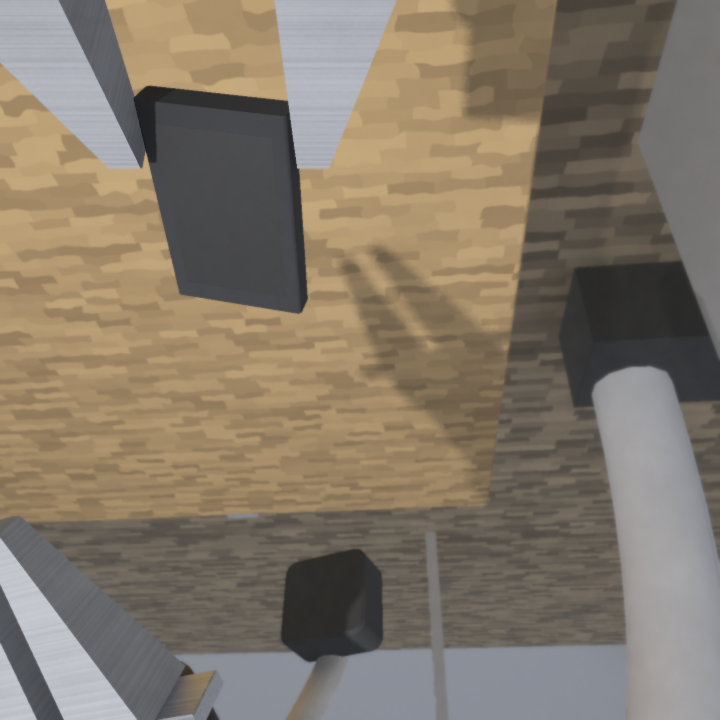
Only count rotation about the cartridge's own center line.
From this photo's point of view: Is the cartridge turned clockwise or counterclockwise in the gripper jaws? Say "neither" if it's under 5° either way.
clockwise

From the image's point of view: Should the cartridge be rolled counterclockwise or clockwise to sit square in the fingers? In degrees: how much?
counterclockwise, 14°

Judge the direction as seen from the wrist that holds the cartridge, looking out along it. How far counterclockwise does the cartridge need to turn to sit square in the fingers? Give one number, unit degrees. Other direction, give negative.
+14

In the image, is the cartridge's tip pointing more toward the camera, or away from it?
away

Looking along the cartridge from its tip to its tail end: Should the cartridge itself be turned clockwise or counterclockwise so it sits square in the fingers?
clockwise
